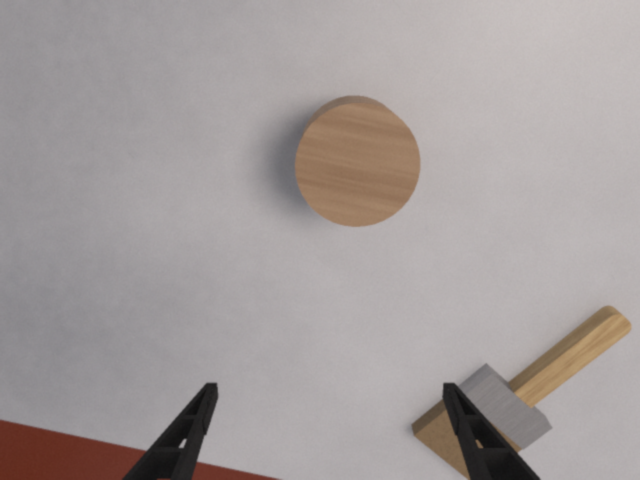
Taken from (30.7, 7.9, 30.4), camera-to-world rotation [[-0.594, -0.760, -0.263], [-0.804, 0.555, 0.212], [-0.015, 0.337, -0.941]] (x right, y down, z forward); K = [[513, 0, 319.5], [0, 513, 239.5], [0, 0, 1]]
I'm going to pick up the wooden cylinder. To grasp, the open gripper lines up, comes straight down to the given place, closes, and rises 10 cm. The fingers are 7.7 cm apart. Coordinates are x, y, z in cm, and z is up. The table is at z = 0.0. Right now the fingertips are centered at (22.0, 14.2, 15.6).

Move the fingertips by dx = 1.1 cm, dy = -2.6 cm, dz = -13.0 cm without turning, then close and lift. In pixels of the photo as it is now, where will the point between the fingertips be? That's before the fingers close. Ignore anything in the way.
(353, 212)

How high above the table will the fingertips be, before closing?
2.6 cm

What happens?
It slips out as the fingers close.
